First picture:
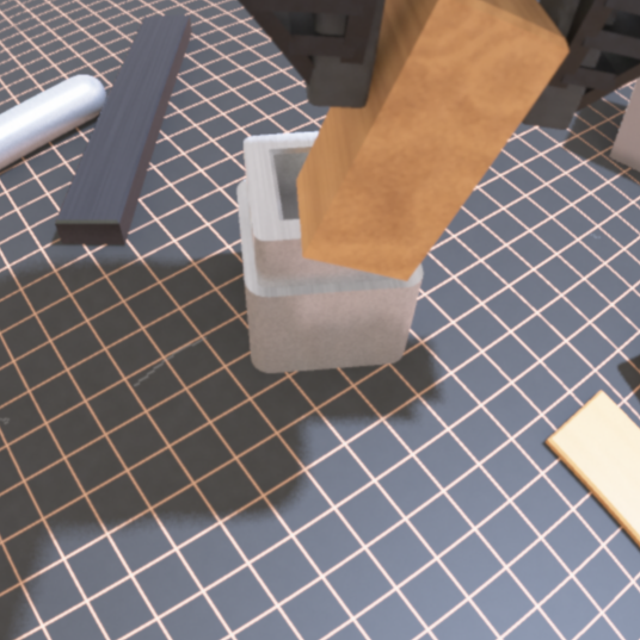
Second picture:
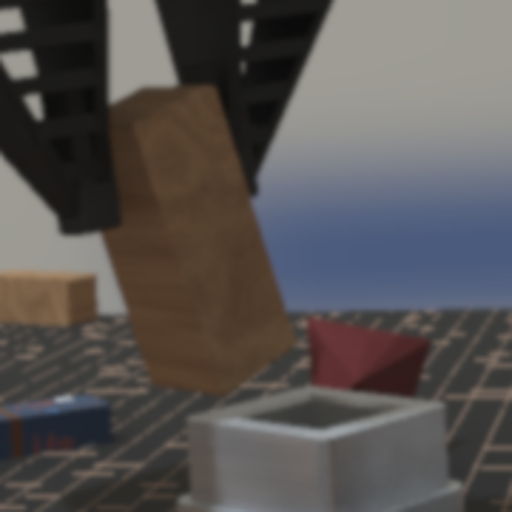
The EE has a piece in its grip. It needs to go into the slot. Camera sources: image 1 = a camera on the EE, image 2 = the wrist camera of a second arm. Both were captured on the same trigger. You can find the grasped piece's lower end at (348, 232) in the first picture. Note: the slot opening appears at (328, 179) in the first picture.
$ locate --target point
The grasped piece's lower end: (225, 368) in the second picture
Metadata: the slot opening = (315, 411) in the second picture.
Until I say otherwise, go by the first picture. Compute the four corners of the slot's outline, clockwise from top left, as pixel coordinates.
(273, 151), (367, 146), (387, 210), (283, 217)

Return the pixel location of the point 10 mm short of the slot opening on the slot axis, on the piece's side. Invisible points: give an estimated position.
(329, 135)

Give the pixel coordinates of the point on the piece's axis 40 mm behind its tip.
(472, 16)

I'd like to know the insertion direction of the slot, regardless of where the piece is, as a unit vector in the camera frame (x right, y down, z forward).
[0.09, 0.53, 0.84]

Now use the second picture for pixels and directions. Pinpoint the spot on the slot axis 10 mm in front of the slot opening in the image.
(312, 344)

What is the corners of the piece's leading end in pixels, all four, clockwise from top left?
(160, 386), (226, 341), (290, 349), (224, 397)

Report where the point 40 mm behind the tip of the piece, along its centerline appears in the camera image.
(148, 134)

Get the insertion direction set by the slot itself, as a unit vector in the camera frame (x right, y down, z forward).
[0.05, 1.00, -0.01]

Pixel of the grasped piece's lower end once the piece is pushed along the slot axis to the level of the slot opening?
(227, 399)

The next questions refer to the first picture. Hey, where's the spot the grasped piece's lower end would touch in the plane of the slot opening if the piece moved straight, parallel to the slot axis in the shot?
(346, 253)

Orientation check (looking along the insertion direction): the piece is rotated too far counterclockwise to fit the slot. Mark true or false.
False

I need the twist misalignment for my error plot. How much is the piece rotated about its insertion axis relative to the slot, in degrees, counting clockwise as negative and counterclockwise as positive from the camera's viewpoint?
-4°

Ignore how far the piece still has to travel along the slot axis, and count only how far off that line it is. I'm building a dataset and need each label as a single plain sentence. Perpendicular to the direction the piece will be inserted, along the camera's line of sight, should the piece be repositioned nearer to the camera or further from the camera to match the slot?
It should be repositioned further from the camera.

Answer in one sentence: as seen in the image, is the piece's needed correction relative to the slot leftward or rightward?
Its needed correction is leftward.

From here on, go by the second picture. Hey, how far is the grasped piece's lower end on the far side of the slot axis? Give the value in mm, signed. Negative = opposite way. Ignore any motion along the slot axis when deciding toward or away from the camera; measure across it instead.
12.5

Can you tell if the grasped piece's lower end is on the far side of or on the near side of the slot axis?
far side
